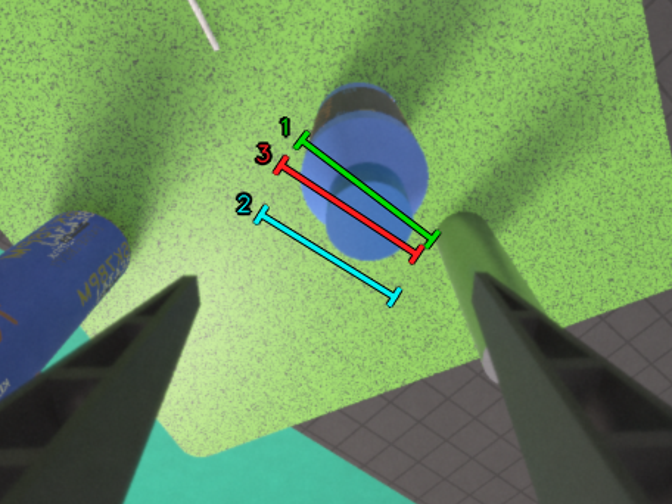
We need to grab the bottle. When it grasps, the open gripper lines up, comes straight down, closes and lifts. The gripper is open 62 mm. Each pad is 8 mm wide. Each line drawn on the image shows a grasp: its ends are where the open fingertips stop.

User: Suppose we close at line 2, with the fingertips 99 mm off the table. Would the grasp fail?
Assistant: Yes
